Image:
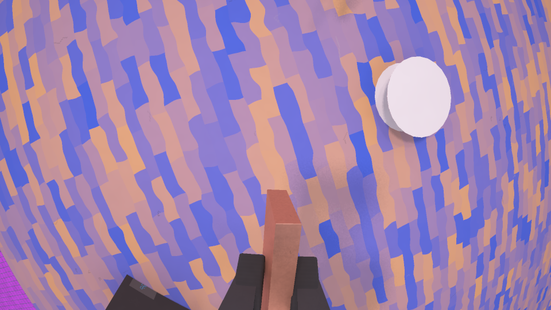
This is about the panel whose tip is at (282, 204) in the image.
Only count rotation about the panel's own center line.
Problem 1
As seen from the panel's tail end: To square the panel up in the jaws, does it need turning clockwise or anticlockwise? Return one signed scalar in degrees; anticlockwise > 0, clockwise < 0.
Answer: 8

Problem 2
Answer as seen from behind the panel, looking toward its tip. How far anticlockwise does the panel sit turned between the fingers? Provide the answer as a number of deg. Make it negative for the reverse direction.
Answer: -8

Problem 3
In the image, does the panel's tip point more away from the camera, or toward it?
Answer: toward
